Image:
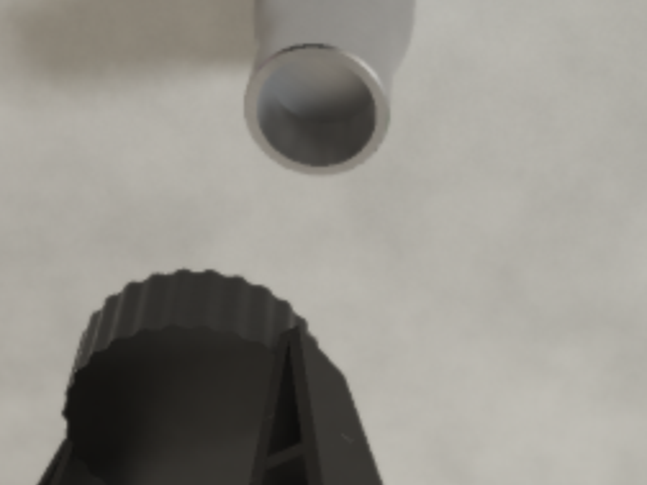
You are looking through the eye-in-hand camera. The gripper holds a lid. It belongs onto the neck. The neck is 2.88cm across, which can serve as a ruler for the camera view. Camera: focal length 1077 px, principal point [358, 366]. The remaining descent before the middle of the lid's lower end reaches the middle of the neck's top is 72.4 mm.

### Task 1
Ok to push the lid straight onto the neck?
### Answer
No. Swing the lid's back end 4° left and 3° farther from the camera, pivoting on its leading end. Move the lid 9.6 mm right and 4.9 mm closer to the camera. Then guide it straight on.
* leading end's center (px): [202, 369]
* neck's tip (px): [316, 114]
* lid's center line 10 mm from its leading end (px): [195, 414]
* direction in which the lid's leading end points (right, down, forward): [-0.02, -0.64, 0.77]
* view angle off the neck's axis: 29°
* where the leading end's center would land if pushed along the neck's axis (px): [263, 124]
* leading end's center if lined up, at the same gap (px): [272, 359]
